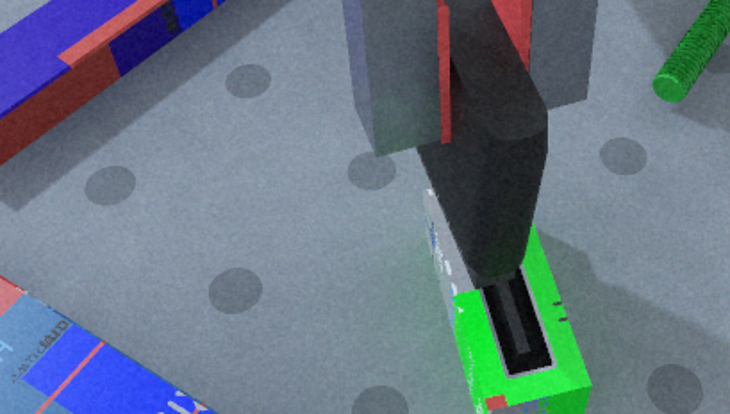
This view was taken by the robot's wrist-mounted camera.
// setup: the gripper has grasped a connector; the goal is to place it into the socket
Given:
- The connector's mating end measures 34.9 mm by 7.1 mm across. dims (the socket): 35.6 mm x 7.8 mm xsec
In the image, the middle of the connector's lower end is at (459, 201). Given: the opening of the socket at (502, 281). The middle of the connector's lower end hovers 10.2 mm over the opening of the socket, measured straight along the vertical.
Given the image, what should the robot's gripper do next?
Swing the connector's rear end 3.0° left, pivoting on its lower end. Roll it 5.8° clockwise, as seen from its rear end. Move the connector 8.4 mm right and 9.8 mm to the near side. Then push it straight in.
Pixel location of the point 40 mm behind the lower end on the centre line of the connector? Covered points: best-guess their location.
(475, 53)
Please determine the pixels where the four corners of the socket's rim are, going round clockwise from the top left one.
(456, 206), (496, 198), (553, 365), (509, 375)
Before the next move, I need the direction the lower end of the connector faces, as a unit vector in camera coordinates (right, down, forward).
[-0.08, 0.59, 0.80]
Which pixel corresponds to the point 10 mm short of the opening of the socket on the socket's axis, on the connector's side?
(504, 251)
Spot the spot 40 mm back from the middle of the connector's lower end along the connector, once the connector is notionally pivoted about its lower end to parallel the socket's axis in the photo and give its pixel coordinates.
(461, 46)
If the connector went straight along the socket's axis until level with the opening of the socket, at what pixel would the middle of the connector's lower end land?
(458, 233)
